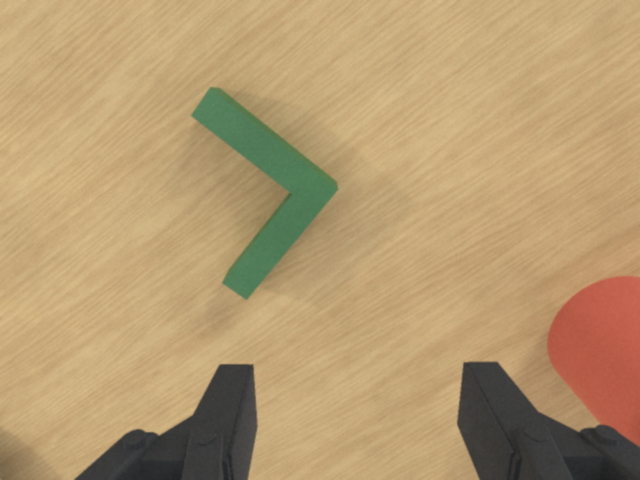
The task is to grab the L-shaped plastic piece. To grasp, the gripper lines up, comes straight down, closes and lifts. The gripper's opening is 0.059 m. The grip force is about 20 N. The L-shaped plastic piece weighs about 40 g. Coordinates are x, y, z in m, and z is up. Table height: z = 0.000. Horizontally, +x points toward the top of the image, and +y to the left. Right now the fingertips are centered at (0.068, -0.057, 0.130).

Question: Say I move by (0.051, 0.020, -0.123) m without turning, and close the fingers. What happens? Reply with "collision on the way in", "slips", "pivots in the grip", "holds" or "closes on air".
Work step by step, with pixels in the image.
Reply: Open fingertips: (245, 157) and (359, 156)
Their height above the table: 0.007 m
Way in: a finger hits the L-shaped plastic piece at (240, 154).
Answer: collision on the way in

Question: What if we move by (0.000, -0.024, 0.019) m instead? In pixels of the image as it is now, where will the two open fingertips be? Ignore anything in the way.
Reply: (341, 446) and (578, 443)

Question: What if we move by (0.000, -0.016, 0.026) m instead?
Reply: (309, 466) and (561, 464)
